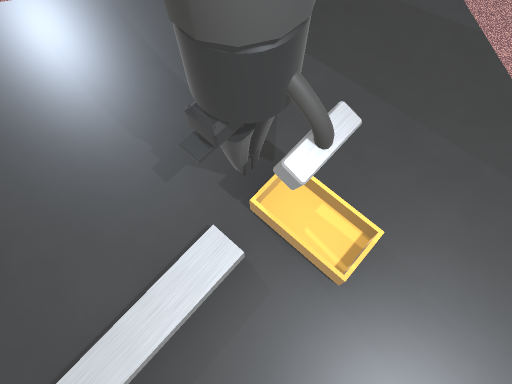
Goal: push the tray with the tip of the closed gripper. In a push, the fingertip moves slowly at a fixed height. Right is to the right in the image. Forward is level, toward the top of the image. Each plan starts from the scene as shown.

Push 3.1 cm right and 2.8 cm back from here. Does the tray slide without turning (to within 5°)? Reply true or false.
true

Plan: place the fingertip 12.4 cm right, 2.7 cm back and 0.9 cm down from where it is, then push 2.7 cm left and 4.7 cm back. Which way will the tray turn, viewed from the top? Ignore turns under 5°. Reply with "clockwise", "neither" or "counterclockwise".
clockwise

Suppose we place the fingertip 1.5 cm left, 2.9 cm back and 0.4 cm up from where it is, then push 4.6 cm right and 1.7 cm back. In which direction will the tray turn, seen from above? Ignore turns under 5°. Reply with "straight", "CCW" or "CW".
straight
